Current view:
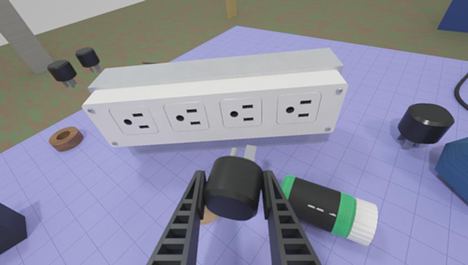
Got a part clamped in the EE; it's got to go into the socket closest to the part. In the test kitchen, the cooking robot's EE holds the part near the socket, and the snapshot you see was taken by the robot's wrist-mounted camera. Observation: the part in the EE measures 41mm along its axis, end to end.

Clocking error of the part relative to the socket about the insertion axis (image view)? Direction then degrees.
CW 5 deg

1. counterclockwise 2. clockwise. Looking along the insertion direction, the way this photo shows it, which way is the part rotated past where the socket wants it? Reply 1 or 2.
2

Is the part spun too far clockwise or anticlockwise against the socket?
clockwise

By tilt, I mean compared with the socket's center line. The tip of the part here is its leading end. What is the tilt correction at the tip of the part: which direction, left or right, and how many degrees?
Left, 13°

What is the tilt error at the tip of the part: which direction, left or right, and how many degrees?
Right, 13°

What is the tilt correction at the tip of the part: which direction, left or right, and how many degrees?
Left, 13°
